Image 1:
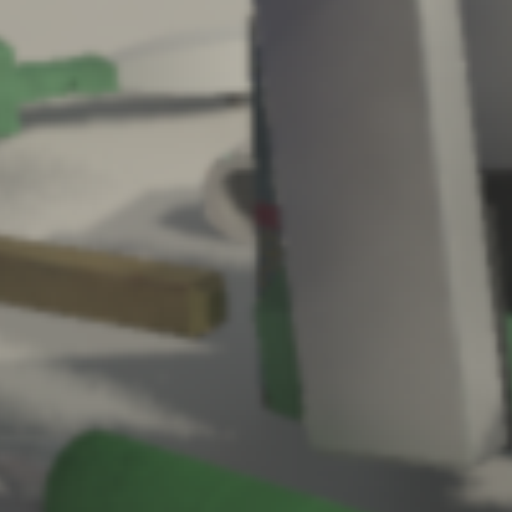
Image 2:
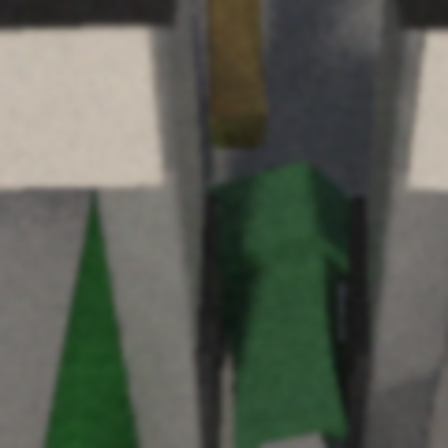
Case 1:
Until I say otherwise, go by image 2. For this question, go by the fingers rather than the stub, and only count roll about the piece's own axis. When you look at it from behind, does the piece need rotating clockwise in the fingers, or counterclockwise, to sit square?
clockwise
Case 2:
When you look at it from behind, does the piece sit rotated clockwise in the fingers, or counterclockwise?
counterclockwise
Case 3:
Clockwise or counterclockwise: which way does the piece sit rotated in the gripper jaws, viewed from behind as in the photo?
Counterclockwise
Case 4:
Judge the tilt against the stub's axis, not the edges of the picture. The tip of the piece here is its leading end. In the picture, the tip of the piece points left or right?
left
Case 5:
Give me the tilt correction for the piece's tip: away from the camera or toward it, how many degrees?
Away from the camera, 9°
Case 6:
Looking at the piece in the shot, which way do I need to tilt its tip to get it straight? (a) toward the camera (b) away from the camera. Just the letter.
b
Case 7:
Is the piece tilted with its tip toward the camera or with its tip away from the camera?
It's tilted 9° with its tip toward the camera.
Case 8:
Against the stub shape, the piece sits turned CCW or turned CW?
CCW
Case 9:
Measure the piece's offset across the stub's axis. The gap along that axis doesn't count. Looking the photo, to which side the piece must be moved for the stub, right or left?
Left
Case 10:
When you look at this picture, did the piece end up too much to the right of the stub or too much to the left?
right
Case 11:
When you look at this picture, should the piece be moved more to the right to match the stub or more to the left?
left
